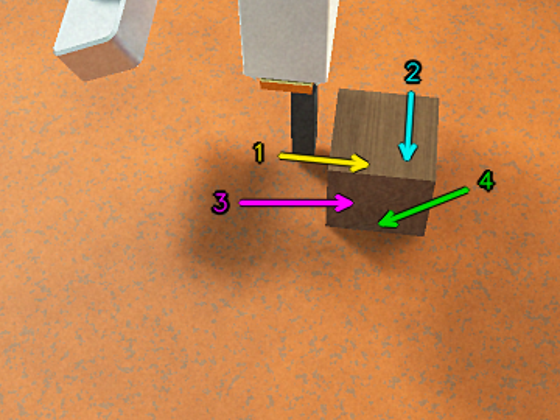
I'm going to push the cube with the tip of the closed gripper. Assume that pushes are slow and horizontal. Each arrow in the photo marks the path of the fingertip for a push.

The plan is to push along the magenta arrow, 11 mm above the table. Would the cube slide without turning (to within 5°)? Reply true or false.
false
